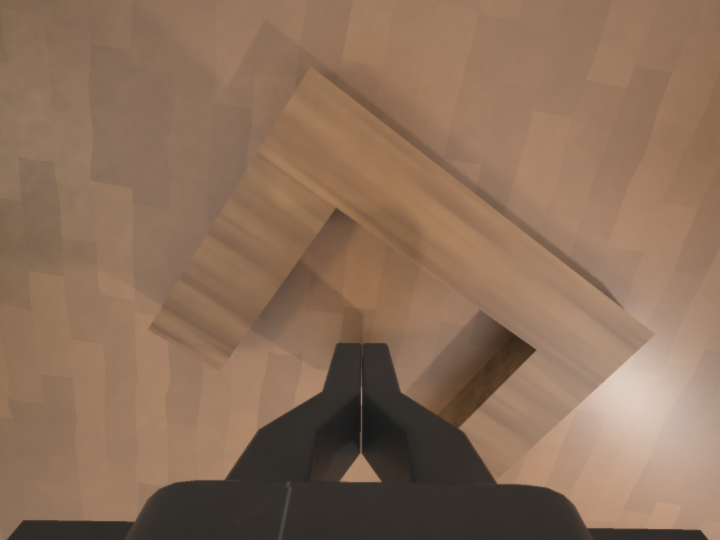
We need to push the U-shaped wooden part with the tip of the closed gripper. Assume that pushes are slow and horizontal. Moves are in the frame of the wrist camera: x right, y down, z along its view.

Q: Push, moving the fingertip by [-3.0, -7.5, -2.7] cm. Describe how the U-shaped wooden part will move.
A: It slides, and turns clockwise by about 25° (seen from above).

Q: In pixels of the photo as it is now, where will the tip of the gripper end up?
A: [230, 73]

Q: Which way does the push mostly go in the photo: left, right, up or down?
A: up

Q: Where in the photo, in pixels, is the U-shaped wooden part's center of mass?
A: [417, 299]

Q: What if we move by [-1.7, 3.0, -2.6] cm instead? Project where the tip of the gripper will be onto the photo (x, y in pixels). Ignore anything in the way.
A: [288, 529]

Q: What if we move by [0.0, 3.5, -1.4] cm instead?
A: [361, 520]
